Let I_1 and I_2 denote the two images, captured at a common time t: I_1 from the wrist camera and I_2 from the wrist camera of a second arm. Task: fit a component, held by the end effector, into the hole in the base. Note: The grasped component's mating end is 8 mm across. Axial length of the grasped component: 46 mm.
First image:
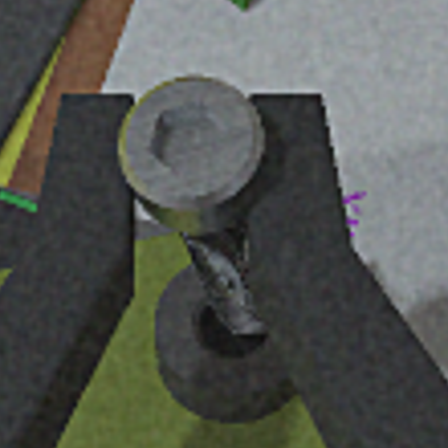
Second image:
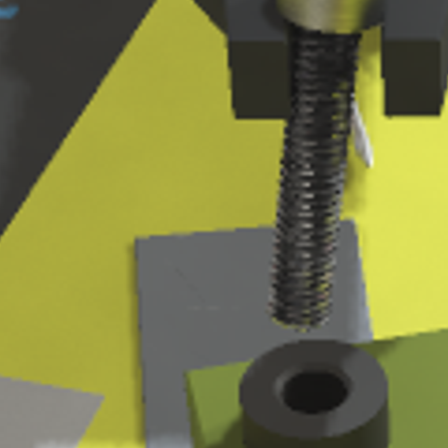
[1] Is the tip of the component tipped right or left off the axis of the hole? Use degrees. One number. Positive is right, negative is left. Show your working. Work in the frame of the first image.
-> Tip at [248, 302]
30 mm back along its center line: [214, 206]
If it were straight, that would be at [257, 159]
The difference has a component of 40.7 px left
At about 10.54 px/mm, that's 40.7 / 10.54 = 3.9 mm
Its back end leans asin(3.9 / 30) = 7° that way, so its tip points right
Answer: 7

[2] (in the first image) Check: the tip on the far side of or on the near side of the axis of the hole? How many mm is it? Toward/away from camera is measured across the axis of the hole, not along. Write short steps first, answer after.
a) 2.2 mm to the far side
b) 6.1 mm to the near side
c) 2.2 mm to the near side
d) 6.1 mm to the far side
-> The first image: tip at [248, 302], hole at [233, 322]
The second image: tip at [297, 314], hole at [313, 387]
Let g be the gap along the axis, d the offset away from the first image's camera, and s the offset to the right in the first image
s ≈ 1.7 mm
In the first image it looks 2.3 mm out along the axis: 0.44 g + 0.9 d - 0.01 s = 2.3
In the second image it looks 9.0 mm out along the axis: 0.76 g - 0.65 d + 0.1 s = 9.0
Solving: g = 9.7 mm, d = -2.2 mm
Answer: c

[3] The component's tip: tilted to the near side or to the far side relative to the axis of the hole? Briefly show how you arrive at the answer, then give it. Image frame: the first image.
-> Tip at [248, 302]
30 mm back along its center line: [214, 206]
If it were straight, that would be at [257, 159]
The difference has a component of 45.6 px to the near side
At about 8.96 px/mm, that's 45.6 / 8.96 = 5.1 mm
Its back end leans asin(5.1 / 30) = 10° that way, so its tip points to the far side
Answer: Far side
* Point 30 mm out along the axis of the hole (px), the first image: [238, 191]
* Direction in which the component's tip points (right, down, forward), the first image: [0.14, 0.36, 0.92]
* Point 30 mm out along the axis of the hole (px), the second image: [300, 191]
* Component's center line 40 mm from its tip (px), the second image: [330, 5]
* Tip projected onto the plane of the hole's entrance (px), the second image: [302, 375]
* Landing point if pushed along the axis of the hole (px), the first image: [246, 340]

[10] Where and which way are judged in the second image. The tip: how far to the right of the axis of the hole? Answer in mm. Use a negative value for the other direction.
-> -1.3

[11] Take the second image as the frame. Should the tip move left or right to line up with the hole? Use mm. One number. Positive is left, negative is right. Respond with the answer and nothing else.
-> -1.3
